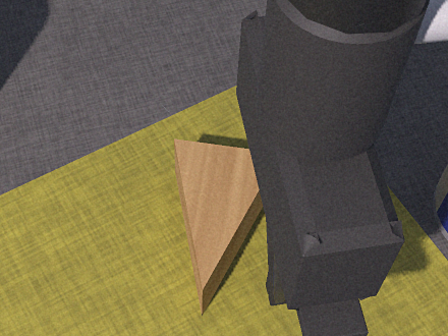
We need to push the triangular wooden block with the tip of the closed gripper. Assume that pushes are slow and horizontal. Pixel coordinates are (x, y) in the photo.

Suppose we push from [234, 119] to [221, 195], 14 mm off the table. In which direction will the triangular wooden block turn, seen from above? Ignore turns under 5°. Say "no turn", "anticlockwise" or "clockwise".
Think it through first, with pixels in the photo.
In the photo, it goes mostly down.
The center of mass is at [218, 207].
The push's line passes through the center of mass.
Pushing down, through the center of mass, slides it with almost no turn.
Answer: no turn
